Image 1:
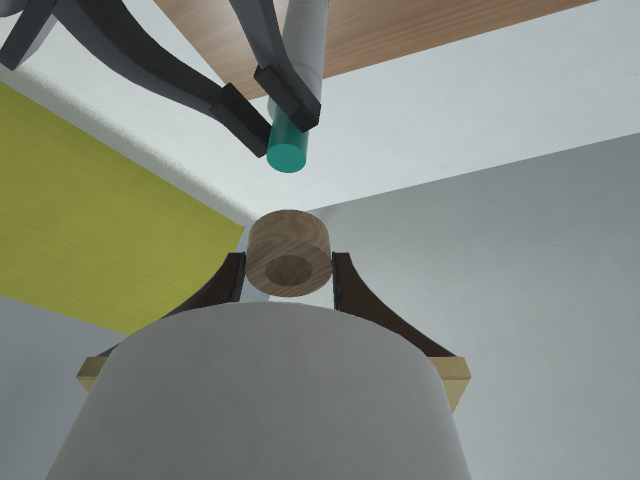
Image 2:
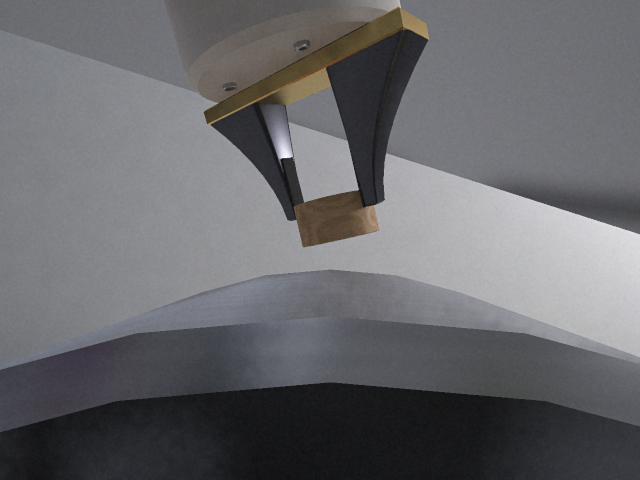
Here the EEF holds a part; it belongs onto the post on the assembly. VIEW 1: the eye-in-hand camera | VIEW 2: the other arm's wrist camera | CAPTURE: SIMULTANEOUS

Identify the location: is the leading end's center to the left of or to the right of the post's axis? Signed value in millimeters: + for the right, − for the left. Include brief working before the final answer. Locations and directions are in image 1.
Leading end at [289, 239], post at [286, 159]
Gap along the axis ≈ 31.4 mm
Pushed straight on, it lands at [296, 178]
Its miss has a component of 12.4 px to the right
Scale that way ≈ 2.39 px/mm
Offset = 12.4 / 2.39 = 5.2 mm
Answer: 5.2

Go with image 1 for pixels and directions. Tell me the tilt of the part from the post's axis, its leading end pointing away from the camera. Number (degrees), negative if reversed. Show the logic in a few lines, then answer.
Leading end at [289, 239]
10 mm back along its center line: [289, 258]
If it were straight, that would be at [286, 262]
The difference has a component of 3.0 px nearer to the camera
At about 1.32 px/mm, that's 3.0 / 1.32 = 2.3 mm
Its rear end leans asin(2.3 / 10) = 13° that way, so its leading end points further from the camera
Answer: 13

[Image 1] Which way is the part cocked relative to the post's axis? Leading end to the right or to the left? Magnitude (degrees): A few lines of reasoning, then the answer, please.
Leading end at [289, 239]
10 mm back along its center line: [289, 258]
If it were straight, that would be at [286, 262]
The difference has a component of 2.2 px to the right
At about 2.73 px/mm, that's 2.2 / 2.73 = 0.8 mm
Its rear end leans asin(0.8 / 10) = 5° that way, so its leading end points to the left
Answer: Left, 5°

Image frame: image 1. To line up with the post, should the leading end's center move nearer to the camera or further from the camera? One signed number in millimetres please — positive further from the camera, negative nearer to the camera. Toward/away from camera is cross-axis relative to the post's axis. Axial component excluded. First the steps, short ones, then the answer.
Image 1: leading end at [289, 239], post at [286, 159]
Image 2: leading end at [341, 238], post at [330, 324]
Let g be the gap along the axis, d the offset away from image 1's camera, and s the offset to the right in image 1
s ≈ 5.2 mm
In image 1 it looks 29.8 mm out along the axis: 0.71 g + 0.71 d - 0.02 s = 29.8
In image 2 it looks 32.7 mm out along the axis: 0.99 g + 0.1 d + 0.1 s = 32.7
Solving: g = 31.4 mm, d = 10.7 mm
Answer: -10.7
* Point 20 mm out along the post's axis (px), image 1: [280, 197]
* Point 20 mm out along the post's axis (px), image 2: [330, 267]
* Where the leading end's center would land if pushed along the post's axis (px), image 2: [341, 319]
